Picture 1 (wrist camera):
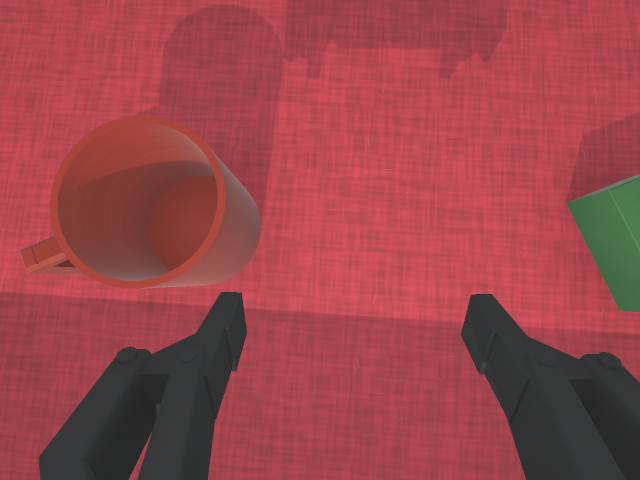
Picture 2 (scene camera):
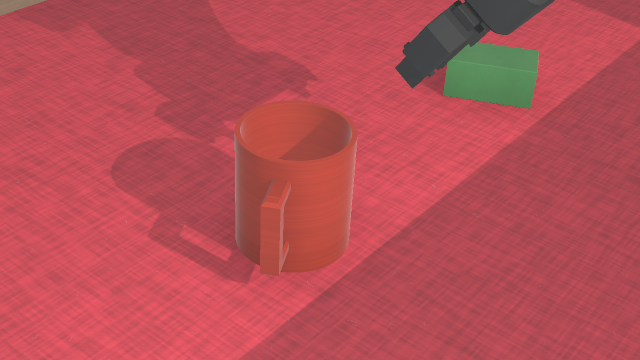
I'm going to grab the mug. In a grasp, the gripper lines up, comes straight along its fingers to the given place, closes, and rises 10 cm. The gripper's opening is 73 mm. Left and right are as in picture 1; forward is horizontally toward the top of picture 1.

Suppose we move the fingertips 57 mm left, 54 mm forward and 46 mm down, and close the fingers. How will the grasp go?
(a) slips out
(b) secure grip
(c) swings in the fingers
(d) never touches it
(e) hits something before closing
b

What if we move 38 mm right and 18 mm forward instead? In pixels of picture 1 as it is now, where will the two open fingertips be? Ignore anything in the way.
(356, 259) and (575, 261)

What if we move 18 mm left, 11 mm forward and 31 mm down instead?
(220, 279) and (392, 281)
